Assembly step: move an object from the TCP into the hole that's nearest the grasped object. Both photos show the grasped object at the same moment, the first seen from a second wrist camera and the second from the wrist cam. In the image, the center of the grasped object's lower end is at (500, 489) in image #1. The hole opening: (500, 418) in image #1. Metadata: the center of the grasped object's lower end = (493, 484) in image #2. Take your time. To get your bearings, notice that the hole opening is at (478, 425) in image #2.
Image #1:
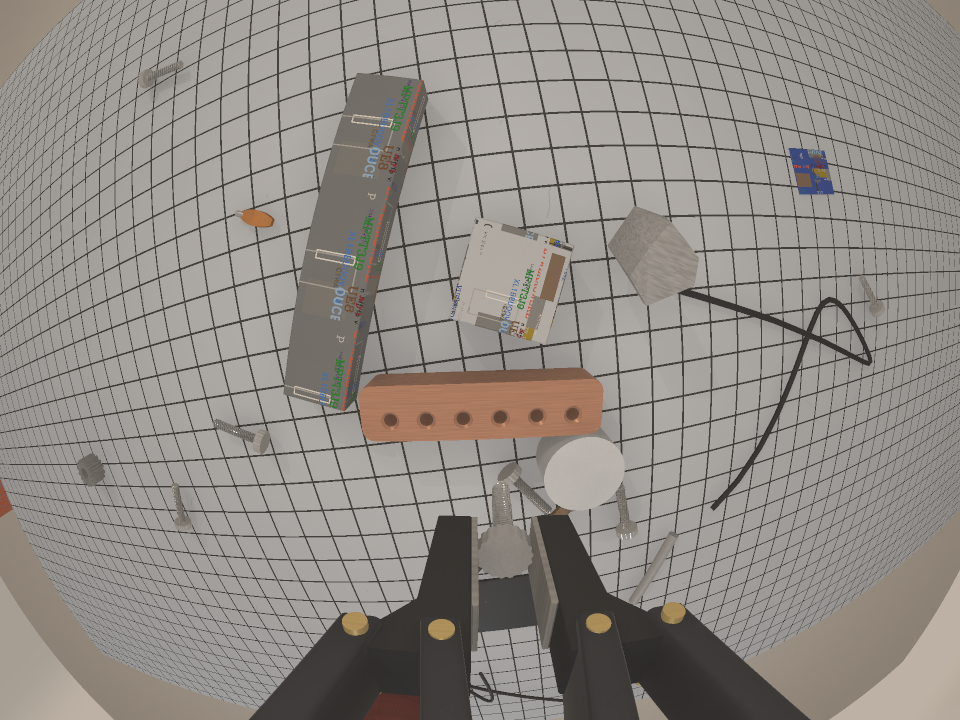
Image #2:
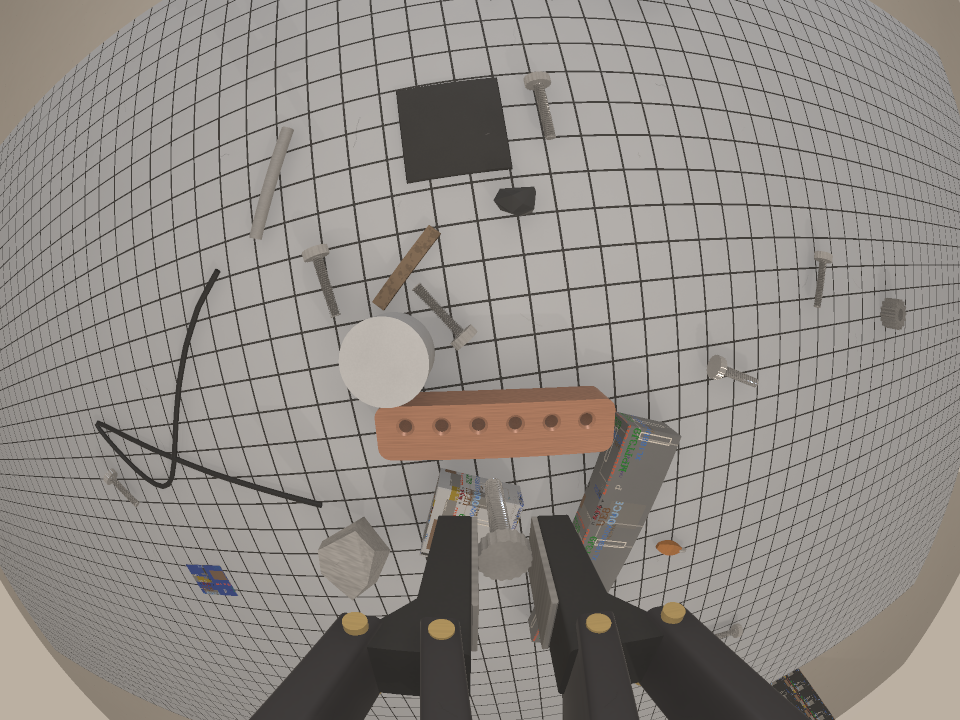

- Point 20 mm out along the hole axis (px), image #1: (503, 434)
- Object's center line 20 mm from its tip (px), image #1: (502, 520)
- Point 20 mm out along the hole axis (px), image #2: (479, 441)
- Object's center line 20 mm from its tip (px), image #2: (498, 520)
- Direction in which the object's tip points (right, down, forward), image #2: [-0.04, -0.25, 0.97]
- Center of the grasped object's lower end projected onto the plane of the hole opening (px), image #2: (486, 420)
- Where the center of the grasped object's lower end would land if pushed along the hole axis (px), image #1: (492, 423)

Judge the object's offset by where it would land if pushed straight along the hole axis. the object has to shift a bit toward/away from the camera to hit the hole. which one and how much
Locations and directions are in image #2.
away, 2.1 mm

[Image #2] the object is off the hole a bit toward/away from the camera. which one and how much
toward, 2.1 mm

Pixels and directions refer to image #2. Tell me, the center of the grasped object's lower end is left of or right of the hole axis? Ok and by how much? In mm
Right, 4.1 mm

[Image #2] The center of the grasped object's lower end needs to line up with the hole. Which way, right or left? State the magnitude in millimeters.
Left, 4.1 mm

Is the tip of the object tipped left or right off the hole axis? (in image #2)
Left

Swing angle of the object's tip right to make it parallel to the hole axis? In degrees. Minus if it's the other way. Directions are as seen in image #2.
2

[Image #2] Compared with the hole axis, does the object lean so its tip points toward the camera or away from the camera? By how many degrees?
Toward, 3°

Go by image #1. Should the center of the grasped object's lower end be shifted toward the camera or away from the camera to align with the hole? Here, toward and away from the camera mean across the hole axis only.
Toward

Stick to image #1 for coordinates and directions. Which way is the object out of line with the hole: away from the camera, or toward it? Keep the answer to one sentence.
It is out of line away from the camera.
